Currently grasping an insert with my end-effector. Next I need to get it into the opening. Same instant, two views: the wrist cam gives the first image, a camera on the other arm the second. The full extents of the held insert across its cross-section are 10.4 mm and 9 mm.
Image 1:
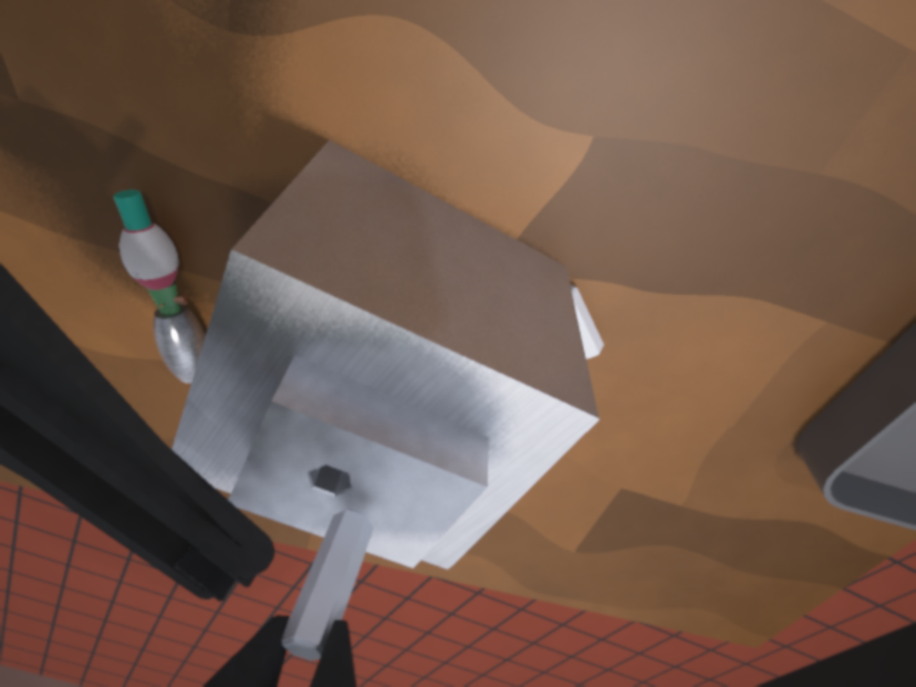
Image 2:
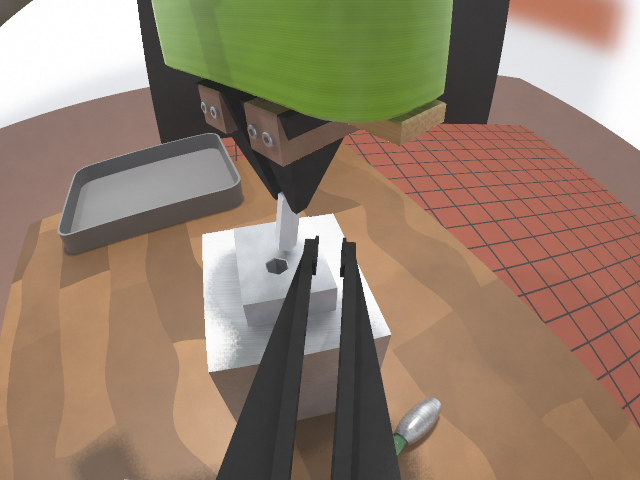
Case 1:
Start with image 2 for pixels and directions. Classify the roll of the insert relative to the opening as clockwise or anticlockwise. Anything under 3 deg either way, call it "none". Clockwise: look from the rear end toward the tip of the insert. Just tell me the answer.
Anticlockwise
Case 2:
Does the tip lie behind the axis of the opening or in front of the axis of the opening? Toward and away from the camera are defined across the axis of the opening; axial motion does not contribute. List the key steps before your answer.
Image 2: tip at (285, 244), opening at (277, 265)
Image 1: tip at (354, 519), opening at (330, 481)
Let g be the gap along the axis, d the offset away from image 2's camera, and s the offset to the right in image 2
s ≈ 4.8 mm
In image 2 it looks 9.5 mm out along the axis: 0.71 g + 0.7 d - 0.01 s = 9.5
In image 1 it looks 8.5 mm across the axis (right is positive): 0.96 d - 0.27 s = 8.5
Solving: g = 3.4 mm, d = 10.2 mm
Answer: Behind
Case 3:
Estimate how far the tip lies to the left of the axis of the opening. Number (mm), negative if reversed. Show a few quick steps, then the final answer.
Tip at (285, 244), opening at (277, 265)
Gap along the axis ≈ 3.5 mm
Pushed straight in, it lands at (285, 250)
Its miss has a component of 10.0 px to the right
Scale that way ≈ 2.1 px/mm
Offset = 10.0 / 2.1 = 4.8 mm
Answer: -4.8
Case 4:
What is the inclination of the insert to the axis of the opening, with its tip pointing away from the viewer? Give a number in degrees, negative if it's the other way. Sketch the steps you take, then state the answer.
If it were straight, the insert would be seen about 49° from end-on
It's seen about 44° from end-on
Its rear end leans 49 - 44 = 5° toward the viewer, so its tip points away from the viewer
Answer: 5
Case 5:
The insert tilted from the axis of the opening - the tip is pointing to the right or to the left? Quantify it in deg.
7 deg left
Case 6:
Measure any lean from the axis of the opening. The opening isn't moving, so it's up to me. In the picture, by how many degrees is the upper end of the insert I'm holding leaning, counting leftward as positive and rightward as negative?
-7°
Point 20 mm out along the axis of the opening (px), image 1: (306, 557)
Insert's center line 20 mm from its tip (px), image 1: (323, 599)
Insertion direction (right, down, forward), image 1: [0.06, -0.59, 0.80]
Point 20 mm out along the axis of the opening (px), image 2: (273, 232)
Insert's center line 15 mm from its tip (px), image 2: (287, 221)
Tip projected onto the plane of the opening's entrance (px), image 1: (357, 507)
